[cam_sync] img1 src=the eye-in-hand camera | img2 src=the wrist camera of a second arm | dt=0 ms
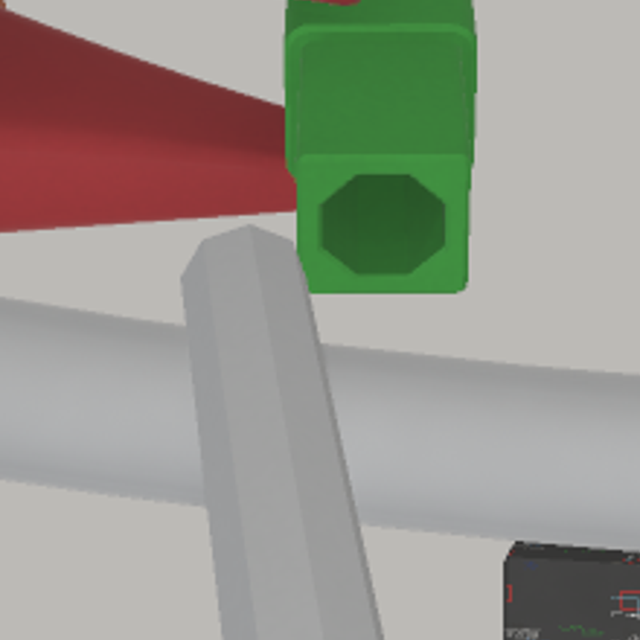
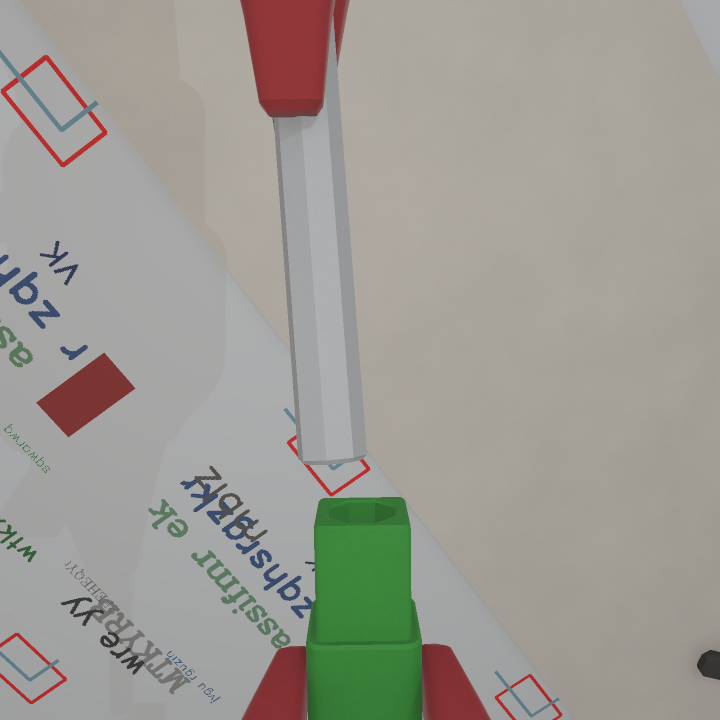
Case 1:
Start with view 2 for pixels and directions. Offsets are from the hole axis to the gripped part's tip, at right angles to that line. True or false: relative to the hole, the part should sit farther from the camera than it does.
True
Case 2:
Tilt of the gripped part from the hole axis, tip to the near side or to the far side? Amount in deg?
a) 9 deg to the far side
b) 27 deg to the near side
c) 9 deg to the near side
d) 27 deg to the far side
c
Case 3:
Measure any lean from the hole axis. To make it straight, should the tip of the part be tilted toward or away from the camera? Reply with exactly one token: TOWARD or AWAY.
AWAY
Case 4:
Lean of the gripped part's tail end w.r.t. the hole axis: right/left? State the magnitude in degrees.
left, 3 deg
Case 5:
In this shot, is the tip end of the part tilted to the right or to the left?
It's tilted to the right.
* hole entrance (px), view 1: (383, 228)
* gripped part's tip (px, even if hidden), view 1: (242, 272)
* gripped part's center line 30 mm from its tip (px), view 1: (290, 556)
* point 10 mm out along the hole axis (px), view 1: (385, 308)
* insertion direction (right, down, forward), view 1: [-0.01, -0.46, 0.89]
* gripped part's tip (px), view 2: (332, 461)
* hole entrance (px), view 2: (361, 510)
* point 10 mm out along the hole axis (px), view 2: (360, 446)
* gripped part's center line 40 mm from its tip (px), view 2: (311, 170)
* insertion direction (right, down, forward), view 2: [0.02, 0.99, 0.10]
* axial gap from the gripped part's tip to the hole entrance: 10.4 mm
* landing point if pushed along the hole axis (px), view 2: (334, 536)
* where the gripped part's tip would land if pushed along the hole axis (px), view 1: (249, 189)
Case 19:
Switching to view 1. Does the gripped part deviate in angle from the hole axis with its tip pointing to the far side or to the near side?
far side
